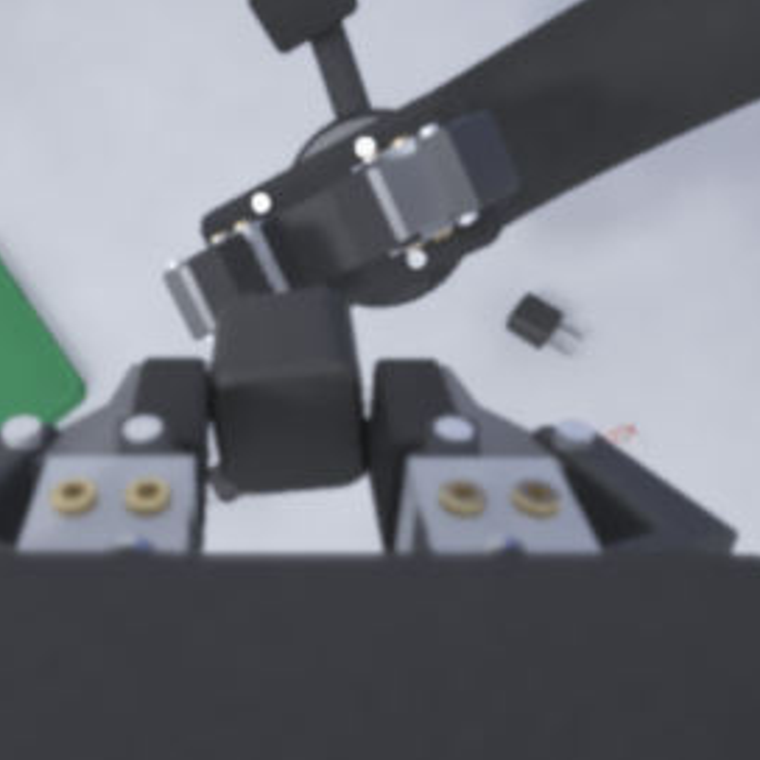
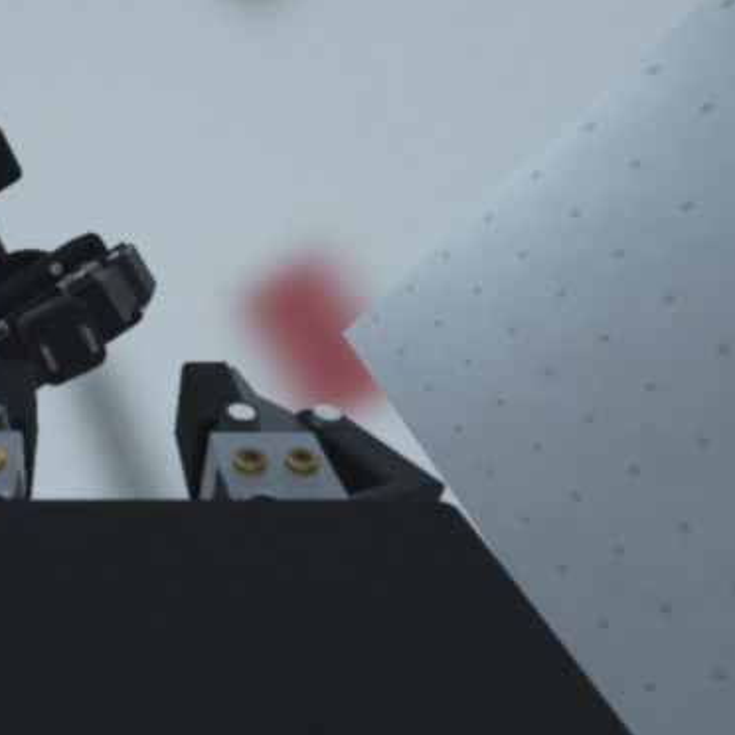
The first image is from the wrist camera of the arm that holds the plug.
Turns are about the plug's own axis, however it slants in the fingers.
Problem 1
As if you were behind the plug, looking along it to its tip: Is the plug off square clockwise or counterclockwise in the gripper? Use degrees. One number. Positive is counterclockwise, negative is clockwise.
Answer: 8

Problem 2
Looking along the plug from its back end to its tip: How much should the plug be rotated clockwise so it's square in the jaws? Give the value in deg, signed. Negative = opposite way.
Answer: 8

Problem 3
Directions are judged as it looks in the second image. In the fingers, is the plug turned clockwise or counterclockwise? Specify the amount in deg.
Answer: Clockwise, 8 degrees

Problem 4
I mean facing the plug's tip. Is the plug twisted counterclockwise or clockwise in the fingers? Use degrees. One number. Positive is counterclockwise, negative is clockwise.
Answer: -8
